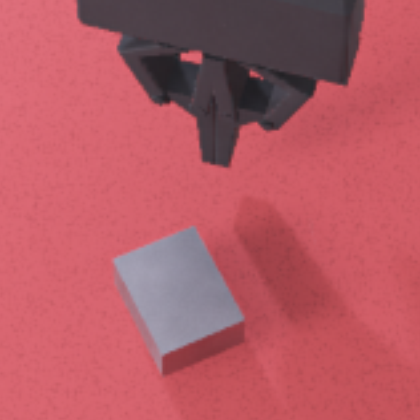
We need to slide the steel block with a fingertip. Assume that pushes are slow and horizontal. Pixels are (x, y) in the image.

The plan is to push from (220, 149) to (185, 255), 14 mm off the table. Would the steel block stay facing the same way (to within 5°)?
Yes.
